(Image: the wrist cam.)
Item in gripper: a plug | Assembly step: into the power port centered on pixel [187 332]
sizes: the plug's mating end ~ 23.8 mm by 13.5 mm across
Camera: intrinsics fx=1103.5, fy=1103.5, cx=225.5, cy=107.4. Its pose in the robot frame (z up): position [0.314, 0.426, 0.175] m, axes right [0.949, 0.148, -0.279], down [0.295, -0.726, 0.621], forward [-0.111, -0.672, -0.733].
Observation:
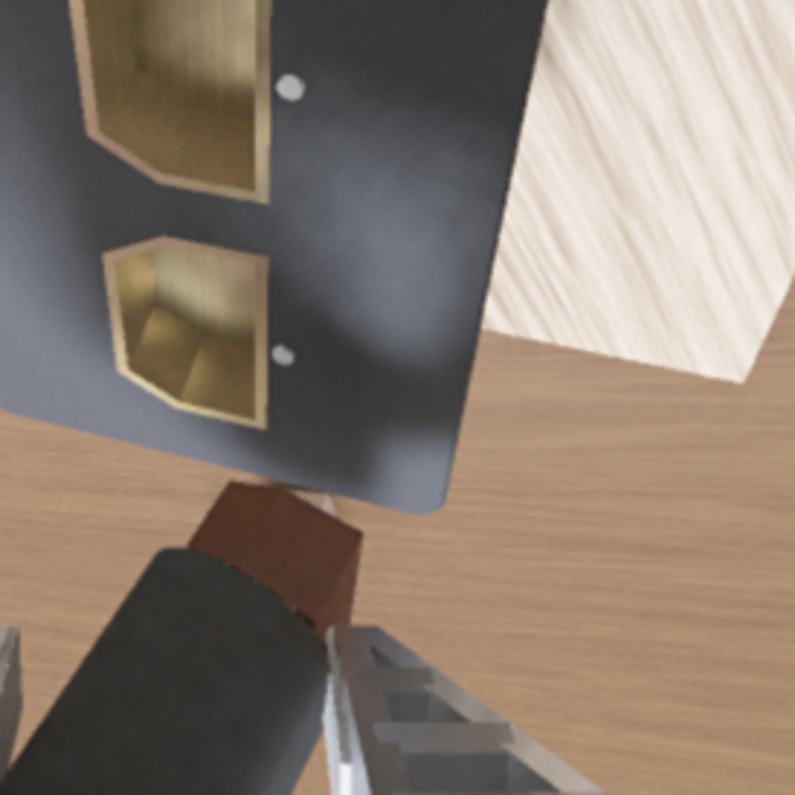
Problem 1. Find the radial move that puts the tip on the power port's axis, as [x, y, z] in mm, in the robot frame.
[-16.0, 11.7, 0.0]

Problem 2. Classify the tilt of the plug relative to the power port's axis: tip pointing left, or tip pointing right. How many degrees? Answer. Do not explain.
15° right

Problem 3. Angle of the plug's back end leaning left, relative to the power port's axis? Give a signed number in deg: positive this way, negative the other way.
15

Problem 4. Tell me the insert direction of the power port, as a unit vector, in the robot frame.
[0.00, 0.00, -1.00]

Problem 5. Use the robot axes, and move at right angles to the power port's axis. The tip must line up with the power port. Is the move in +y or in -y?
+y

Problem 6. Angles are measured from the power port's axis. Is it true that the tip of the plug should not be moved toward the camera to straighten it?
Yes

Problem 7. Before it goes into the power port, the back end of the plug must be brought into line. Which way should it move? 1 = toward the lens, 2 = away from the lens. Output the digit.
1

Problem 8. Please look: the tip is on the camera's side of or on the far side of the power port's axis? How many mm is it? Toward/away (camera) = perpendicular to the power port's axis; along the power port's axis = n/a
11.5 mm to the far side

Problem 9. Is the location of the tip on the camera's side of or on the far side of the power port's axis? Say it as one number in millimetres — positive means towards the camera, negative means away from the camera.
-11.5
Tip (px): (291, 558)
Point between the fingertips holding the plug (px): (172, 667)
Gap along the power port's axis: 12.4 mm
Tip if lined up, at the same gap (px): (145, 438)
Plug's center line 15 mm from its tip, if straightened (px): (250, 720)
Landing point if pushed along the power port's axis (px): (319, 448)
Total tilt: 15°
